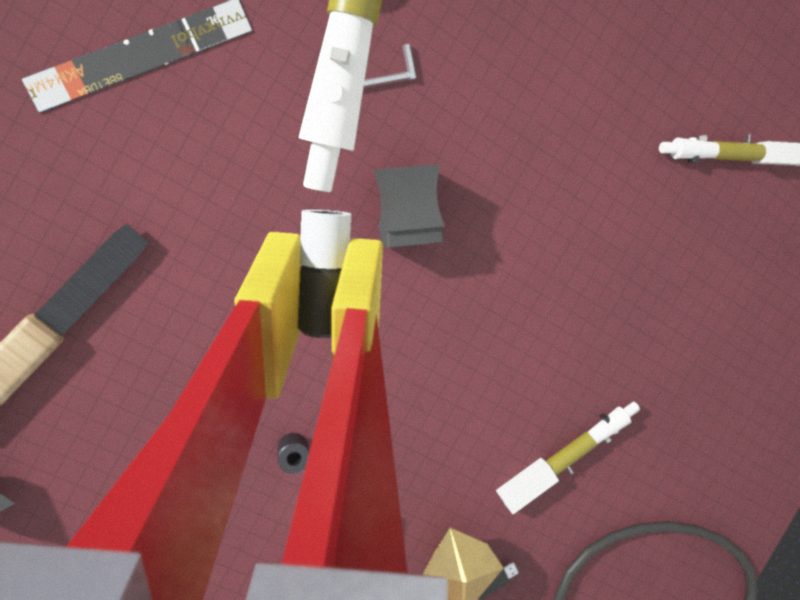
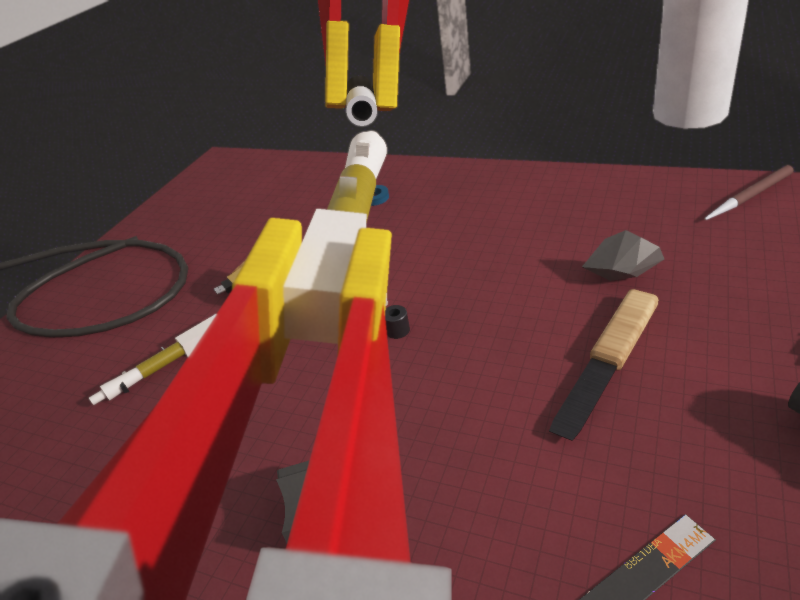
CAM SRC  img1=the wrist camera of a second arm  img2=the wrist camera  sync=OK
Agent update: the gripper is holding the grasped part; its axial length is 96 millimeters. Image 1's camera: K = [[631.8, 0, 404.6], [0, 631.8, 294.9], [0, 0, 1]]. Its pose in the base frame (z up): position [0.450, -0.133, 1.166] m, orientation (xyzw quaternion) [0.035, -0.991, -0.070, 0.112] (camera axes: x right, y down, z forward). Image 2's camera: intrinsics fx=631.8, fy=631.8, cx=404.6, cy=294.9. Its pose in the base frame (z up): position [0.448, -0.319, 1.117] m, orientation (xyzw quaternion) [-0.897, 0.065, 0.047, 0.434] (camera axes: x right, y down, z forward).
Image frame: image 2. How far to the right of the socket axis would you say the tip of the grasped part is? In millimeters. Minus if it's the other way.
2
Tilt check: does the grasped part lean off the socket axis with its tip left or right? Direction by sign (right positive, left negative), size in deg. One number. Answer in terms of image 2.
8.9
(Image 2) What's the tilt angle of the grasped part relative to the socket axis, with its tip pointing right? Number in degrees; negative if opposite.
8.9
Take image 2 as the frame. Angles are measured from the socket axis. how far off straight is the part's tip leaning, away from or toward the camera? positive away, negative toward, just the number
+1.7°
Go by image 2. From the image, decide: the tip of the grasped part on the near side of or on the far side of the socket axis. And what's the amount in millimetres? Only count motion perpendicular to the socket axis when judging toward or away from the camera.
8 mm to the far side
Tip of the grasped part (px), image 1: [317, 188]
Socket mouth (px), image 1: [326, 212]
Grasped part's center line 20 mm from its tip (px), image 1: [337, 88]
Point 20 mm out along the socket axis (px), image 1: [332, 104]
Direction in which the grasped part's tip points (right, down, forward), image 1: [-0.23, 0.95, 0.21]
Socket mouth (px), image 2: [361, 110]
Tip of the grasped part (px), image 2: [371, 139]
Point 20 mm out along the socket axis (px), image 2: [364, 132]
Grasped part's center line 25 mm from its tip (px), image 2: [361, 170]
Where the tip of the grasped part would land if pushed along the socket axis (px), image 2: [370, 135]
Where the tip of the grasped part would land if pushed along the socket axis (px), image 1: [316, 208]
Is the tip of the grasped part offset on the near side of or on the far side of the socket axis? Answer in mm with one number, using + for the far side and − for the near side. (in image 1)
8
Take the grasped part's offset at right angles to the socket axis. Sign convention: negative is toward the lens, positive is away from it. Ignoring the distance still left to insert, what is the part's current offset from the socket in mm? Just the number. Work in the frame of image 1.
8
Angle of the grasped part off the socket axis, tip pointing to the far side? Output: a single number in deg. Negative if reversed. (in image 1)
1.4
